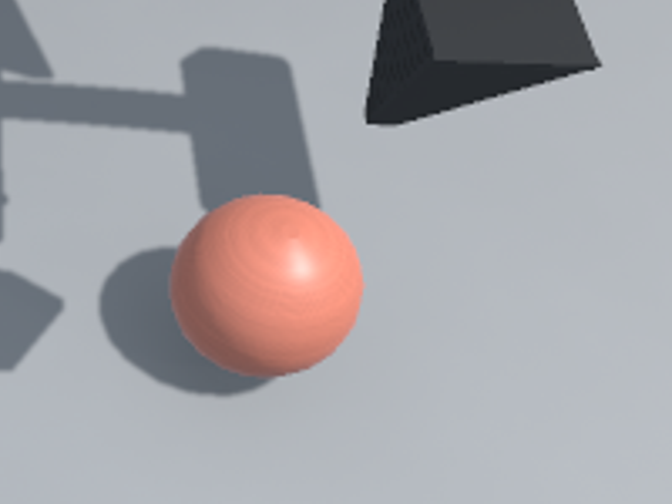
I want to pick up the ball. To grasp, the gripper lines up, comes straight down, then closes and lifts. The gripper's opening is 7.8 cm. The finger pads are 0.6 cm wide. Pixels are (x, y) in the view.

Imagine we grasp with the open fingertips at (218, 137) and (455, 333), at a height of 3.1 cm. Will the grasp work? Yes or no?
No
